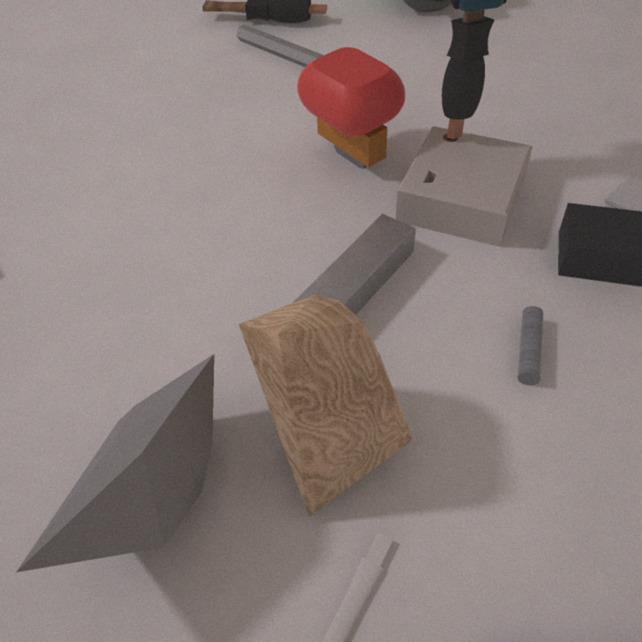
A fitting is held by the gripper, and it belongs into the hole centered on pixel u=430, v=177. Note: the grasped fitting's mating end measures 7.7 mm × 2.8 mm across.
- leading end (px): [455, 136]
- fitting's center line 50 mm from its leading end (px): [474, 13]
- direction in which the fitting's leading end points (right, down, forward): [-0.02, 0.76, 0.65]
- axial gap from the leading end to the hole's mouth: 1.3 mm
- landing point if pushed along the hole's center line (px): [455, 139]
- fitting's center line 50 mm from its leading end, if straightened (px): [470, 21]
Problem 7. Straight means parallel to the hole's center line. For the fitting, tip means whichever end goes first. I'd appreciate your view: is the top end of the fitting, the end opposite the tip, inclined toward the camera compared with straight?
No
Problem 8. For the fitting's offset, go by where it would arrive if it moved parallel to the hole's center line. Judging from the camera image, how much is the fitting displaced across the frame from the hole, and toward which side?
8.3 mm toward the right
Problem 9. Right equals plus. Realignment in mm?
-8.3 mm
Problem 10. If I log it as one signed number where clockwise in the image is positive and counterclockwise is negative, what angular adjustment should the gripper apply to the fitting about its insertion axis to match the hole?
-30°
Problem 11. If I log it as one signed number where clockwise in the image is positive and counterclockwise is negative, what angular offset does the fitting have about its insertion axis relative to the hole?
30°
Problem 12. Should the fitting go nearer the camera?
Yes
